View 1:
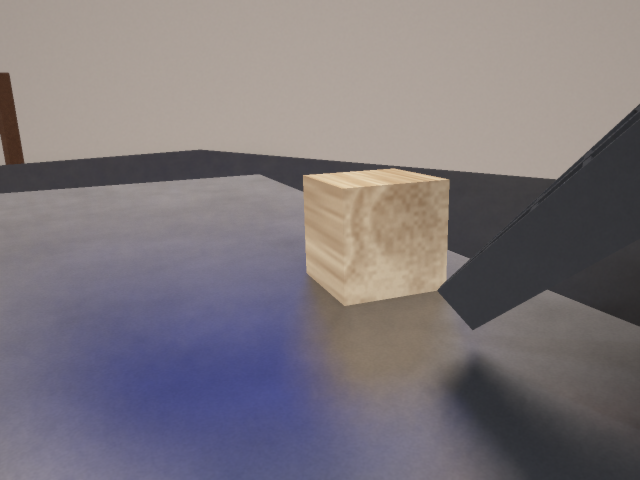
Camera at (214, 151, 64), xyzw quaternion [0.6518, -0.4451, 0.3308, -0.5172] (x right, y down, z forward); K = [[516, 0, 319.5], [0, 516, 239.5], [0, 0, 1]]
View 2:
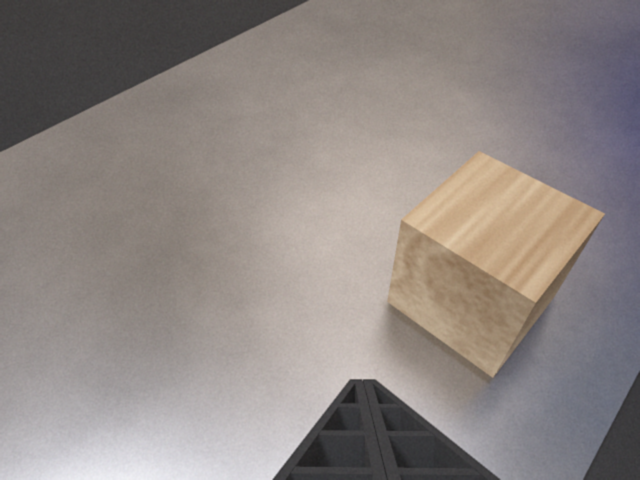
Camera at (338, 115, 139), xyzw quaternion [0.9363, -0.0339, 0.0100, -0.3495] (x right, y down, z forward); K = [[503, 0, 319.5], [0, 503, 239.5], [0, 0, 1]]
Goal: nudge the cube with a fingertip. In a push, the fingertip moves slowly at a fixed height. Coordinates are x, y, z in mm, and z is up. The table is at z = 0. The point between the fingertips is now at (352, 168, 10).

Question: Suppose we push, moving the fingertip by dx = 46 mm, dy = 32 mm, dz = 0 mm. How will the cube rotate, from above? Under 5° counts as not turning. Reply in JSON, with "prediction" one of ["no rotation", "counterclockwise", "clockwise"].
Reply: {"prediction": "counterclockwise"}
